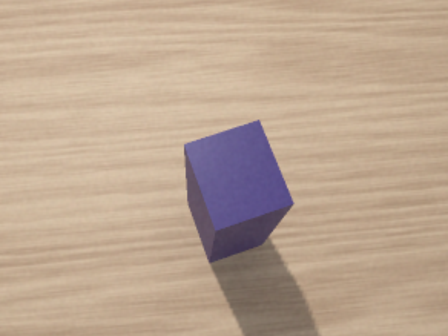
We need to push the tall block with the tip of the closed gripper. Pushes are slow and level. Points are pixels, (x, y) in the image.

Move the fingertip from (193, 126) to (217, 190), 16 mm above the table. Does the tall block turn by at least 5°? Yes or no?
No
